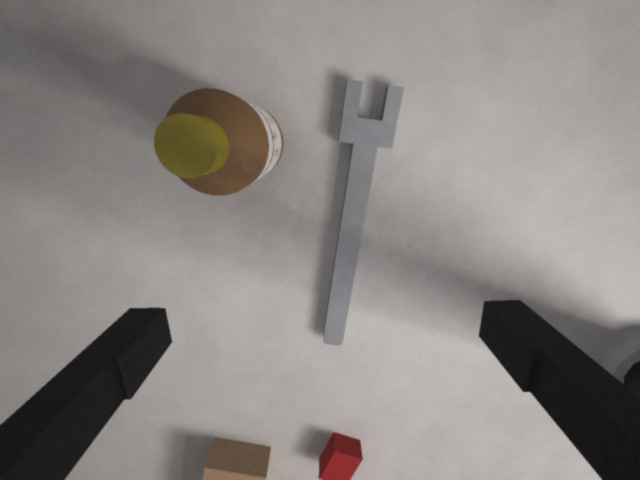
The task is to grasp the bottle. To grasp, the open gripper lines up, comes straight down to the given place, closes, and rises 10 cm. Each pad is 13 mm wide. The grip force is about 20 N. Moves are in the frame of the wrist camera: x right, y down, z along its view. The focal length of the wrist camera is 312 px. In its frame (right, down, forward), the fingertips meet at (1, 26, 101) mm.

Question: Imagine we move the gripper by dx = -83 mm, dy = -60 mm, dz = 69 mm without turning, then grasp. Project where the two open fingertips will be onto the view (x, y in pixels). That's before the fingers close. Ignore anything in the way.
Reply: (78, 180) and (263, 176)

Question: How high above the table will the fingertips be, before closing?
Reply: 106 mm

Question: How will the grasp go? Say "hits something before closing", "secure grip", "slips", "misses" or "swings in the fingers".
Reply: slips

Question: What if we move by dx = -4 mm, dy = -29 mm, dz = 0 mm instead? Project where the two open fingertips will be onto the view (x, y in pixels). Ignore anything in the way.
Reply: (157, 237) and (467, 229)

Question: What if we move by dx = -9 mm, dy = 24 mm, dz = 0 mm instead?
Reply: (142, 396) and (452, 391)
